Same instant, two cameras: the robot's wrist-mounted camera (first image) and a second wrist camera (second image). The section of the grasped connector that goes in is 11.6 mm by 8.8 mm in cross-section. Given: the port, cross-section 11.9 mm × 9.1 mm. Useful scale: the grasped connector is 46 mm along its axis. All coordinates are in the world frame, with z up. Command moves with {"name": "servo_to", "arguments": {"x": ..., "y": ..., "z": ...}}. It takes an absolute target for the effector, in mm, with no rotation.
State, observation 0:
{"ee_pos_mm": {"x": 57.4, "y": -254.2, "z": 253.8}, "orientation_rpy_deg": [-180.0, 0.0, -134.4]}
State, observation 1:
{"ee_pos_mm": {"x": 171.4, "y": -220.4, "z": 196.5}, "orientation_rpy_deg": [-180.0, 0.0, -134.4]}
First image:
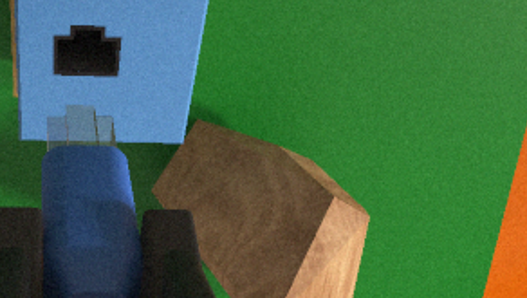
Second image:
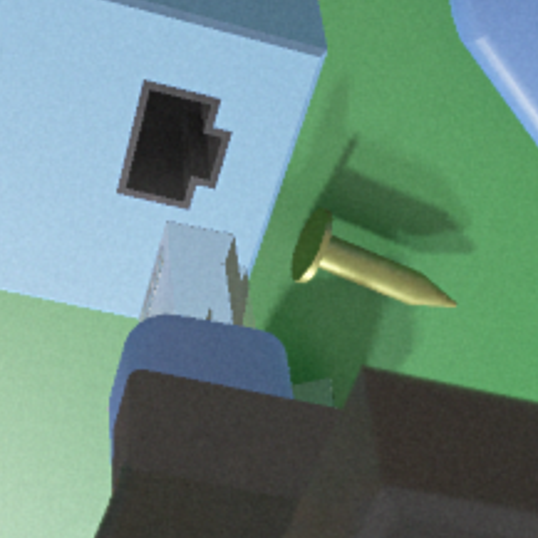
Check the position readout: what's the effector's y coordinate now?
-220.4
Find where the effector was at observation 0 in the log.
{"x": 57.4, "y": -254.2, "z": 253.8}
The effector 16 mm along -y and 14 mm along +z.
{"name": "servo_to", "arguments": {"x": 171.4, "y": -236.4, "z": 210.5}}
